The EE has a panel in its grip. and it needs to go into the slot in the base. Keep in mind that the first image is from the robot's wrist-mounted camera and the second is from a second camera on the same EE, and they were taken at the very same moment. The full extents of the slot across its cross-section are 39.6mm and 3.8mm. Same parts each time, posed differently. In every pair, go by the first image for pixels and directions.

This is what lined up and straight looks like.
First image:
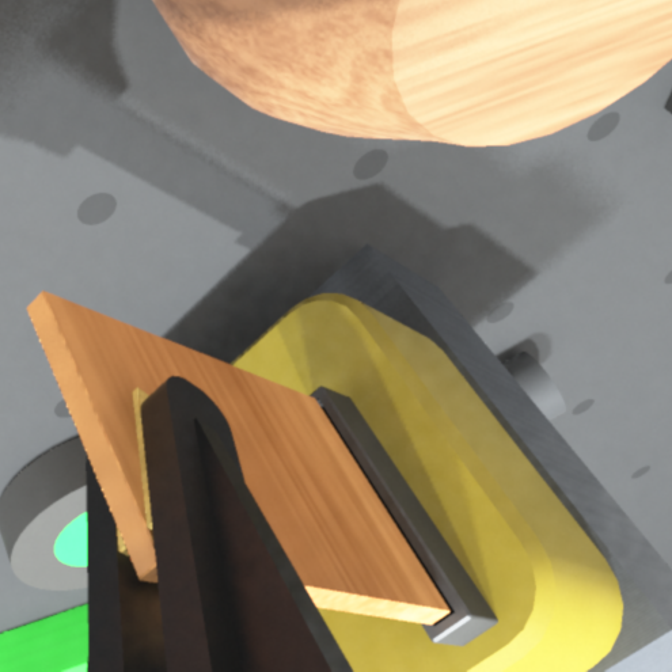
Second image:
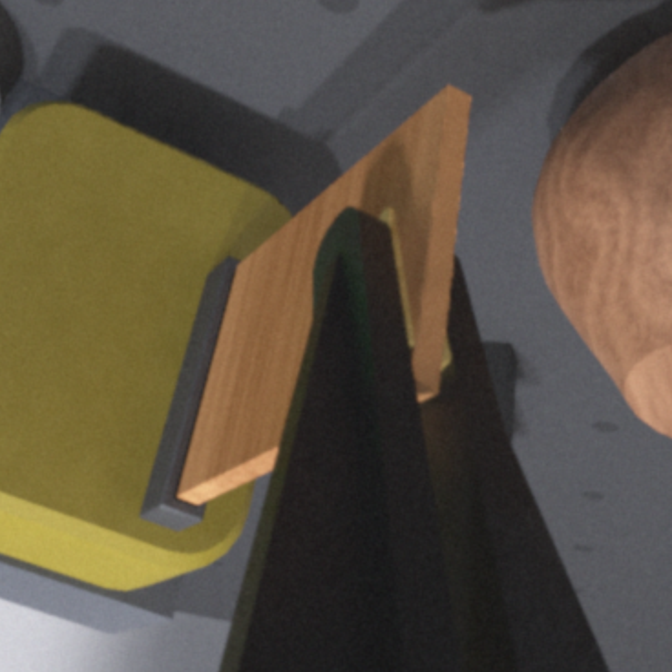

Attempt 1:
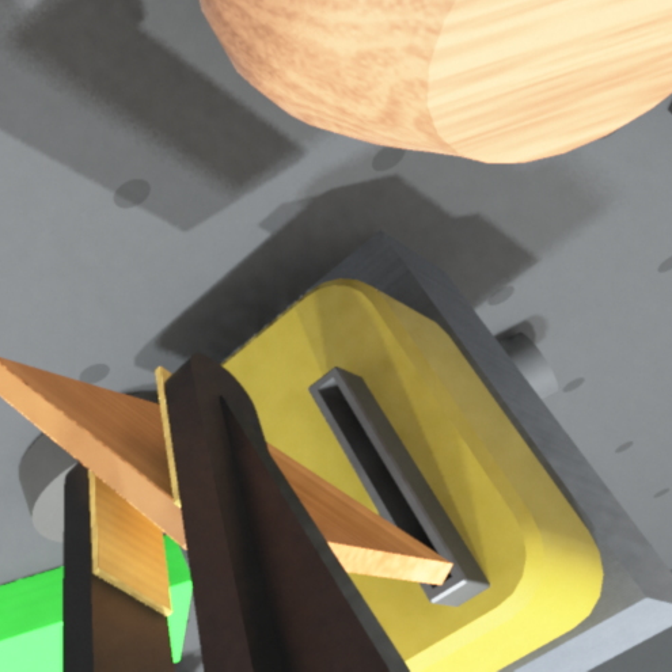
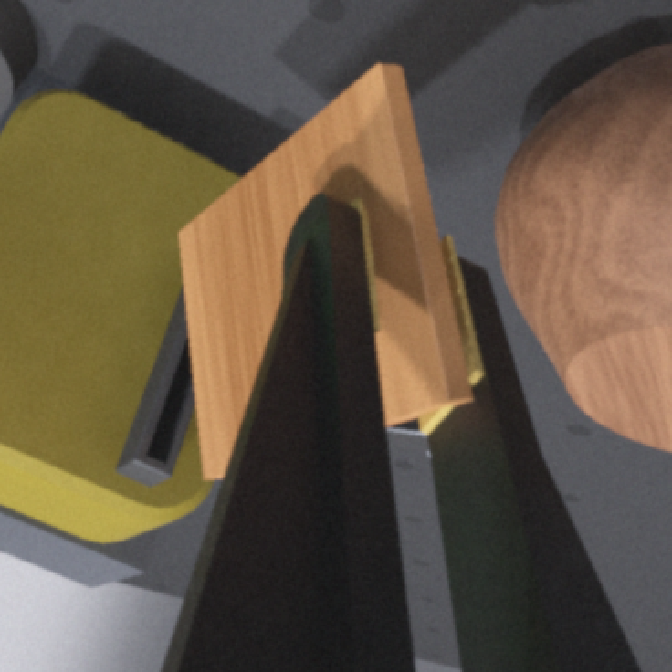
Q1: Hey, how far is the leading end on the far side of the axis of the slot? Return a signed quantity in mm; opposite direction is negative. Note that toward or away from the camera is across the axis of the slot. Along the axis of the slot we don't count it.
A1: -2
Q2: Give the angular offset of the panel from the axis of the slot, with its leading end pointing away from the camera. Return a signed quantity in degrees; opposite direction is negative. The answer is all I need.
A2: 2.3
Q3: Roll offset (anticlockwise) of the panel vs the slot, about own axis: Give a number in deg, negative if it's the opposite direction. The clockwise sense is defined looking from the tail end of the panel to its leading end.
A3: 27.0

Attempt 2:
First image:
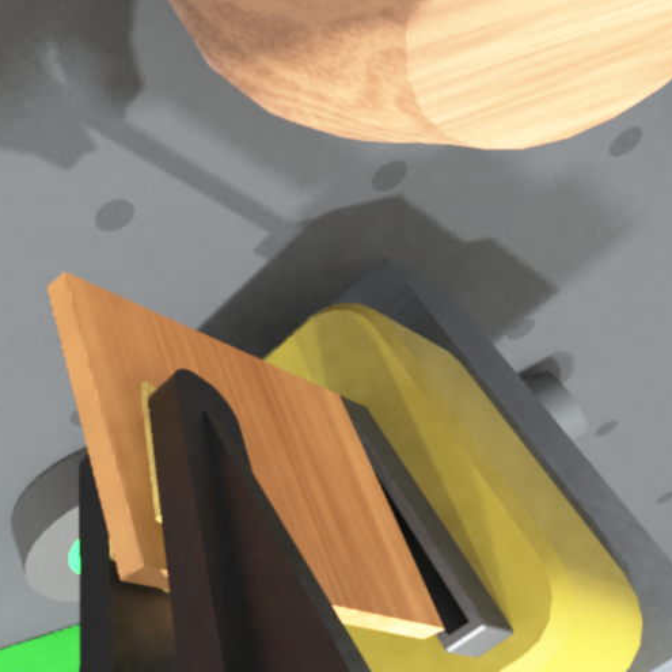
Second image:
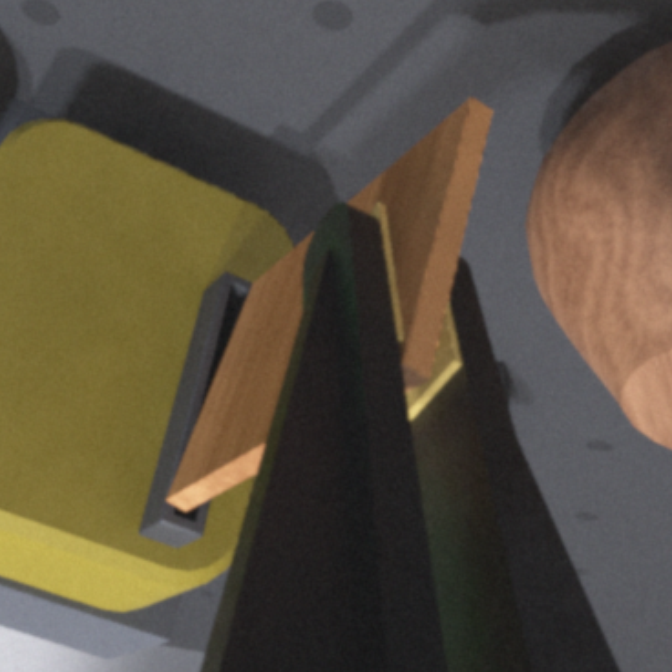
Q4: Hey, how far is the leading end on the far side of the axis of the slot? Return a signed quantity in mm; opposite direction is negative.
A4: 0
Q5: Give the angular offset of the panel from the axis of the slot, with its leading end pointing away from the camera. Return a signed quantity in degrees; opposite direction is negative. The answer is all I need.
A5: 0.0
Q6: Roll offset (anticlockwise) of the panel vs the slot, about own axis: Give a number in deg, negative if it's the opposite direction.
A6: -8.0

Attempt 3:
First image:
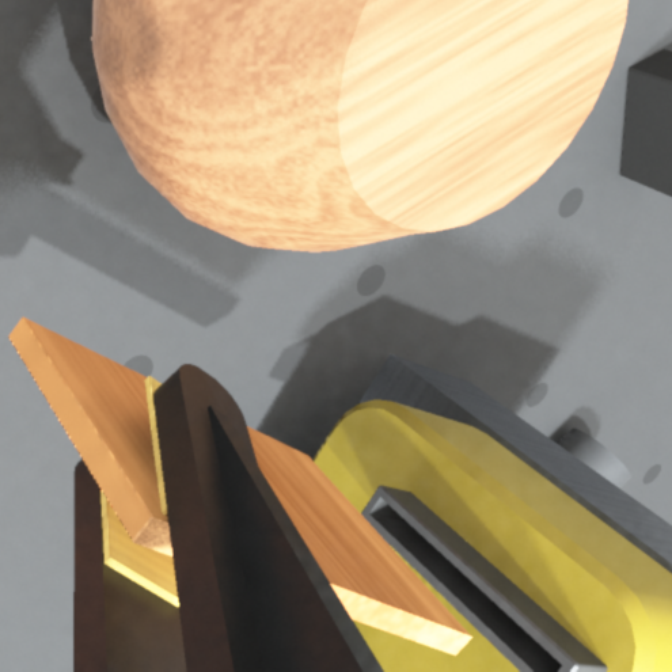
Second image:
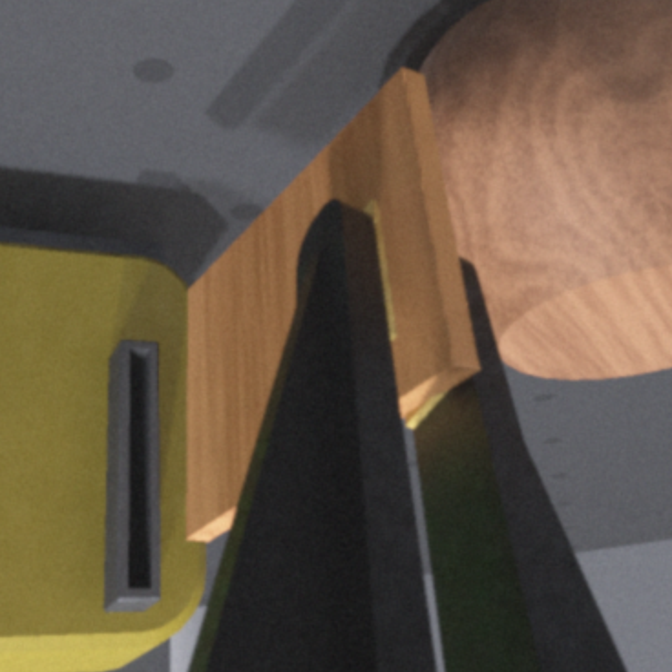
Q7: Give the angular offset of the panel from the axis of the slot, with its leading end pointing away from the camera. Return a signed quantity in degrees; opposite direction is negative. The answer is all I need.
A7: 2.5
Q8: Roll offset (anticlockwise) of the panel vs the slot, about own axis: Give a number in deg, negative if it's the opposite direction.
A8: -2.9

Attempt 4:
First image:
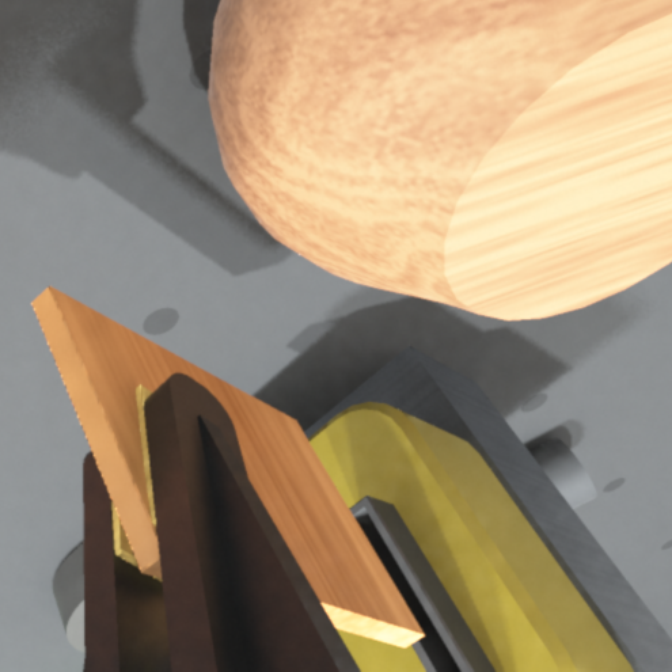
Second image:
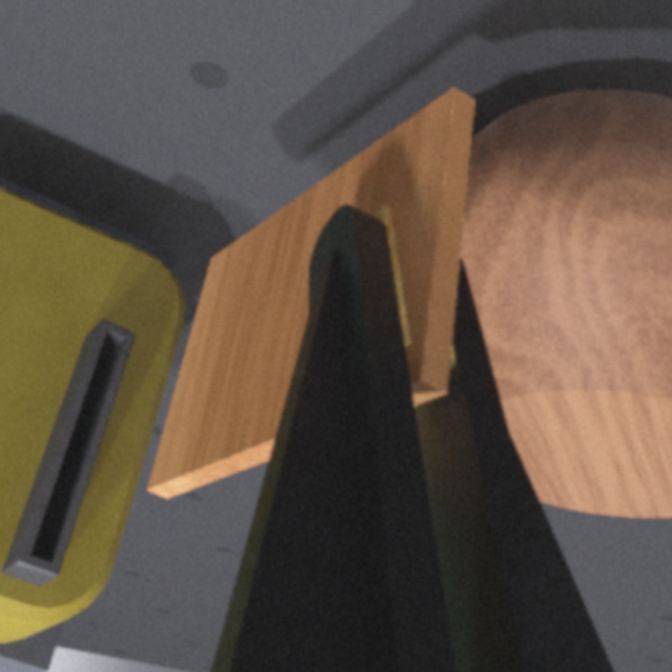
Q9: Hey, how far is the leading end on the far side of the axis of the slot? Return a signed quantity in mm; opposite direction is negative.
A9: 0
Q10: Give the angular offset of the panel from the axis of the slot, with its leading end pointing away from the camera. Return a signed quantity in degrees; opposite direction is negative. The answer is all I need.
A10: 4.5
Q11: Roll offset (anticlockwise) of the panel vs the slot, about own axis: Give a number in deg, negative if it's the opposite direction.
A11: 0.5

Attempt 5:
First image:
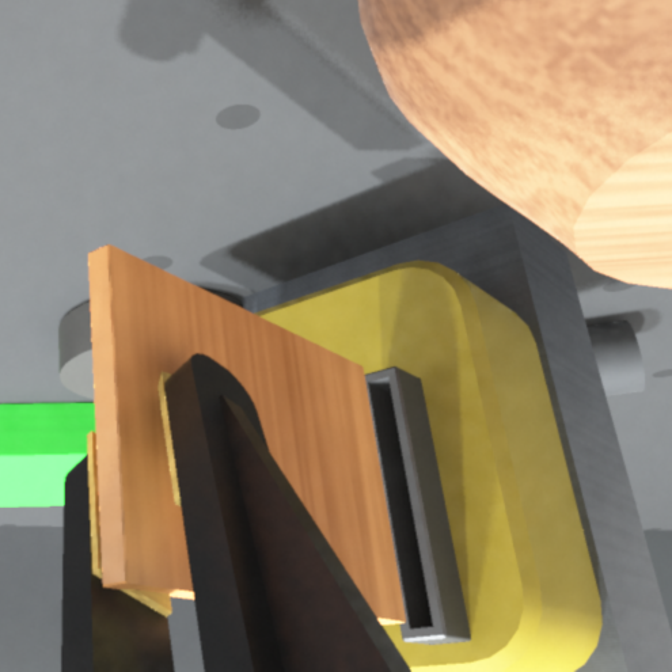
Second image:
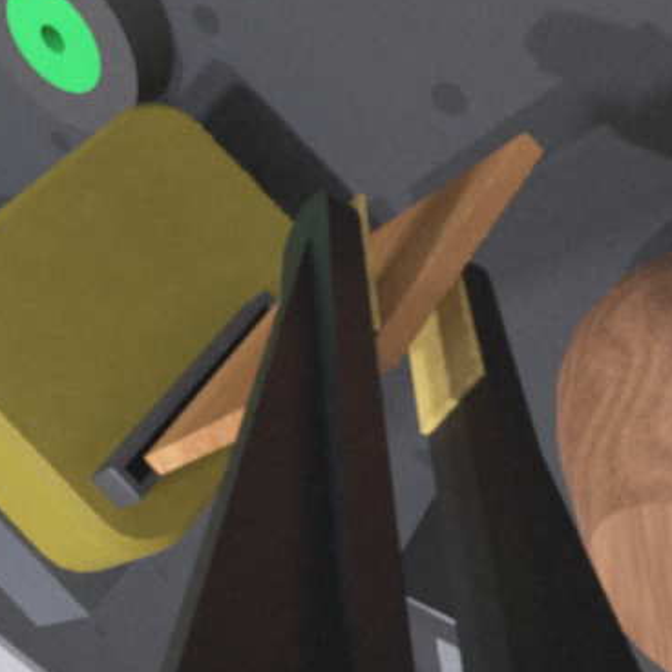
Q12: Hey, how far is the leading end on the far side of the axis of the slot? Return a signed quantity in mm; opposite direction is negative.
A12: 0
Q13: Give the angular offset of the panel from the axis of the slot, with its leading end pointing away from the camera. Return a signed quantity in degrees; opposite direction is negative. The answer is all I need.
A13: 0.3
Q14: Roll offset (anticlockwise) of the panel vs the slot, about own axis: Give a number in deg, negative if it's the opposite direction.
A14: 0.0
